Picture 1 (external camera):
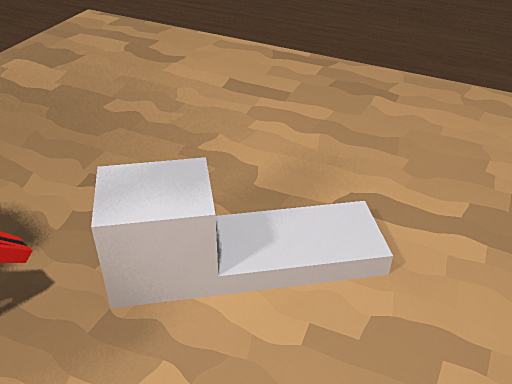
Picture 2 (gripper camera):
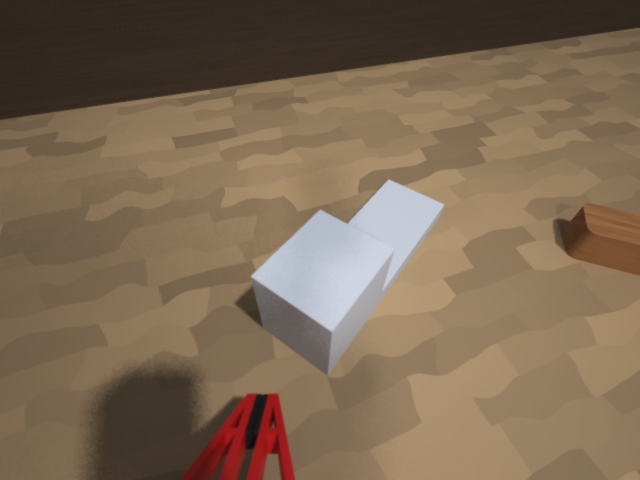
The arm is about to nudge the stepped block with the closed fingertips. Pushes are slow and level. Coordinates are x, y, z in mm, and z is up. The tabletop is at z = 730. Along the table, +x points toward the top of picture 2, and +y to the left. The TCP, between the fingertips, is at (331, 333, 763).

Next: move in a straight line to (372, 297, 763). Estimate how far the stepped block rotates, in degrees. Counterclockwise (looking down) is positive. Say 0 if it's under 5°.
12

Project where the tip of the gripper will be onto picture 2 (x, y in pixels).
(351, 304)
